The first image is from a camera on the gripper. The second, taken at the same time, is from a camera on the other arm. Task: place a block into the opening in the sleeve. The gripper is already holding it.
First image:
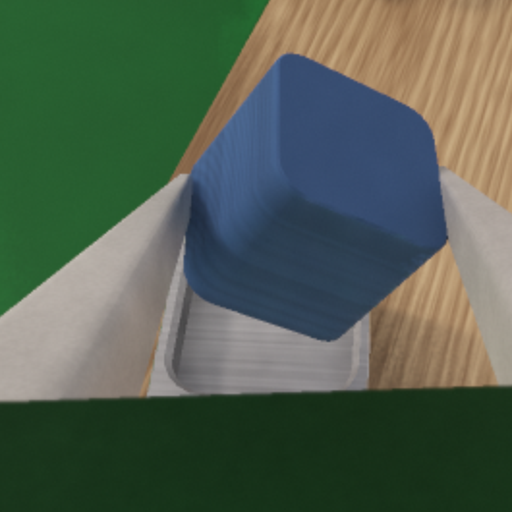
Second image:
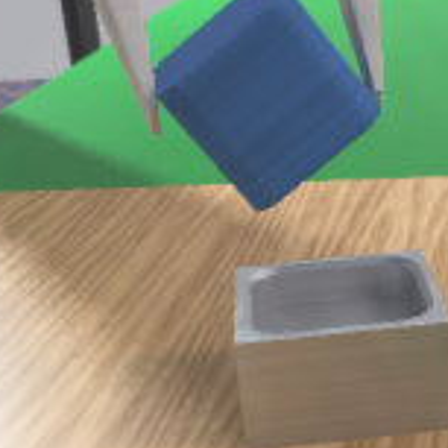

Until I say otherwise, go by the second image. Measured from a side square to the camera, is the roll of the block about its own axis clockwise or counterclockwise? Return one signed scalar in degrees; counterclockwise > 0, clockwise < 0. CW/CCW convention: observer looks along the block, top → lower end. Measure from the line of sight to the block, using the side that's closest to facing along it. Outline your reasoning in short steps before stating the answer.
Across its lower end, its midline runs from x=251, y=195 to x=369, y=97
Square to the camera, that would run from x=251, y=196 to x=369, y=97
So it's rolled about 2° clockwise
Answer: -2
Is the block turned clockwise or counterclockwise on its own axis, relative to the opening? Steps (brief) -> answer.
Across its lower end, its midline runs from x=251, y=195 to x=369, y=97
Matched to the opening, that would run from x=250, y=193 to x=370, y=99
So it's rolled about 5° counterclockwise
Answer: counterclockwise
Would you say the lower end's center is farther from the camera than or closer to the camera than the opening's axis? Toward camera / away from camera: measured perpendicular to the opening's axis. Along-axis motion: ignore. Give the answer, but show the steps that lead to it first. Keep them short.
The second image: lower end at x=310, y=146, opening at x=334, y=291
The first image: lower end at x=266, y=249, opening at x=266, y=315
Let g be the gap along the axis, d the offset away from the second image's camera, and s the offset to the right in the second image
s ≈ -2.7 mm
In the second image it looks 33.1 mm out along the axis: 0.93 g + 0.36 d = 33.1
In the first image it looks 12.8 mm out along the axis: 0.57 g - 0.8 d + 0.18 s = 12.8
Solving: g = 32.9 mm, d = 6.9 mm
Answer: farther
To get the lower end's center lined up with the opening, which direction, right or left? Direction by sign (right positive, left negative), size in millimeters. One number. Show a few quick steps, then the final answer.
Lower end at x=310, y=146, opening at x=334, y=291
Gap along the axis ≈ 32.8 mm
Pushed straight in, it lands at x=322, y=282
Its miss has a component of 11.4 px left
Scale that way ≈ 4.27 px/mm
Offset = 11.4 / 4.27 = 2.7 mm
Answer: 2.7
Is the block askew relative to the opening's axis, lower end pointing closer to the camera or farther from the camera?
farther
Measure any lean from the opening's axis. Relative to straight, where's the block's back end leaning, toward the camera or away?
It's leaning toward the camera.
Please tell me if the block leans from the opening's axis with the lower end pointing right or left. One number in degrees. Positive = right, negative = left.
33
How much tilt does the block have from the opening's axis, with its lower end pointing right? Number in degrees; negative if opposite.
33
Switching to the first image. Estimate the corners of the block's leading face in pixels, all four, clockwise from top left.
x=193, y=154, x=336, y=212, x=343, y=348, x=182, y=293
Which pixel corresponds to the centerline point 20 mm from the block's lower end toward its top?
x=322, y=190
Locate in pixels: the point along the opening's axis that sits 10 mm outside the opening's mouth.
x=264, y=288
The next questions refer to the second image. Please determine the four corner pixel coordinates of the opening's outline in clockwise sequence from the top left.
x=248, y=271, x=408, y=254, x=432, y=314, x=250, y=334
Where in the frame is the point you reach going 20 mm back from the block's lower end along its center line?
x=254, y=79
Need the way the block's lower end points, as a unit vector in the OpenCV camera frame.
[0.61, 0.69, 0.40]
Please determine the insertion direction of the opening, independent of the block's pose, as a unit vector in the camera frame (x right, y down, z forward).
[0.08, 0.92, 0.39]
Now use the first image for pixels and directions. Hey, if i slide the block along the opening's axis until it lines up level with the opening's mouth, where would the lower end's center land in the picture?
x=274, y=341
